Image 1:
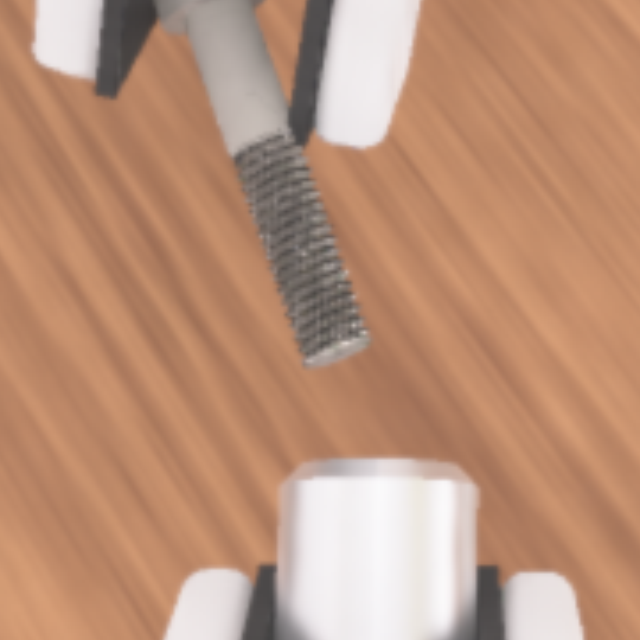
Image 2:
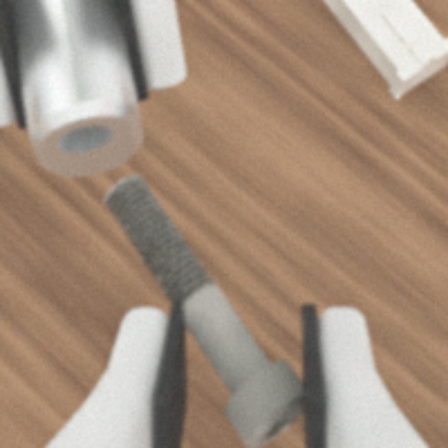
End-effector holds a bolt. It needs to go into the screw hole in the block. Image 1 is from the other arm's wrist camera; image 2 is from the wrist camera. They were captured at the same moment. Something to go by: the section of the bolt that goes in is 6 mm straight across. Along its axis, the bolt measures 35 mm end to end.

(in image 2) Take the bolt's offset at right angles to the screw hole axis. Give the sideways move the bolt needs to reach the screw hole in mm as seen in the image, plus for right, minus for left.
-3.6 mm
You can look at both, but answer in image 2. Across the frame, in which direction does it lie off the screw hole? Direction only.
right
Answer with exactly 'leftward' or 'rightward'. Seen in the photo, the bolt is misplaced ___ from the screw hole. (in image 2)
rightward
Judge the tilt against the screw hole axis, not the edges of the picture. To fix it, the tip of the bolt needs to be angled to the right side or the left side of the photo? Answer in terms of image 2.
It needs to be angled to the right side.
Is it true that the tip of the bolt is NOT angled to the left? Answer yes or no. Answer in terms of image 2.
no
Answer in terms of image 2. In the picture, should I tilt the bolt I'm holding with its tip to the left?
No
